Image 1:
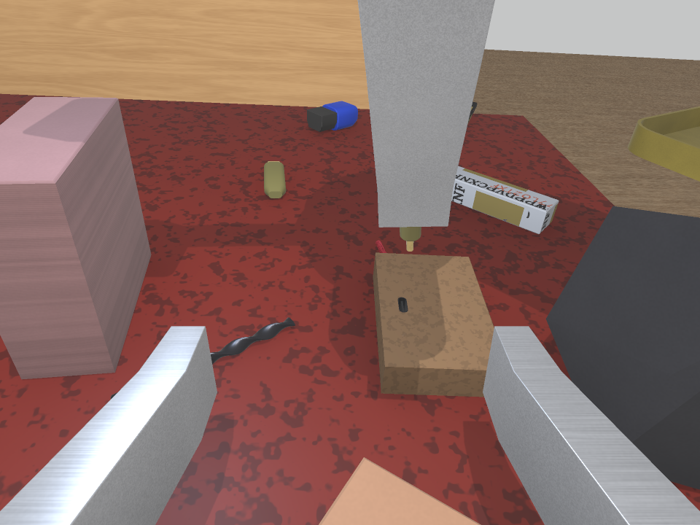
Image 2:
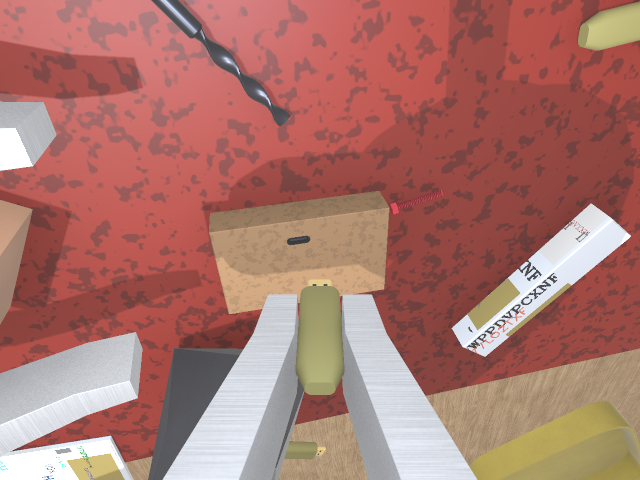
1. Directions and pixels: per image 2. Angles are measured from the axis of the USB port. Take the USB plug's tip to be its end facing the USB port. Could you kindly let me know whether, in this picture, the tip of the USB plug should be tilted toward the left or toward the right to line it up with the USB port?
The tip should be tilted toward the left.

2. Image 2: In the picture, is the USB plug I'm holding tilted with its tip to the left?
No

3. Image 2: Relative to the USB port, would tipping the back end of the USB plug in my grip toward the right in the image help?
Yes

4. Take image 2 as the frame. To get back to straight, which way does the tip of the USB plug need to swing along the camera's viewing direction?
Toward the camera

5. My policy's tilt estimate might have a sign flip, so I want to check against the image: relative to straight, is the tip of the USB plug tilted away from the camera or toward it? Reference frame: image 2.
The tip is tilted away from the camera.

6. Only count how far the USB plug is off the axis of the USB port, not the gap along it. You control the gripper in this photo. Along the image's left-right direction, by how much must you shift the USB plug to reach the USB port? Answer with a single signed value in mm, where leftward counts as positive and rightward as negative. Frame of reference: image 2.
+3.7 mm

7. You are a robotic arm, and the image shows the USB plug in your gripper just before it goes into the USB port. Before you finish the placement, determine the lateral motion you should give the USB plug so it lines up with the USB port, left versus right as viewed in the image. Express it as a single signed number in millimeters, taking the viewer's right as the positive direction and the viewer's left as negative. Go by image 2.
-3.7 mm
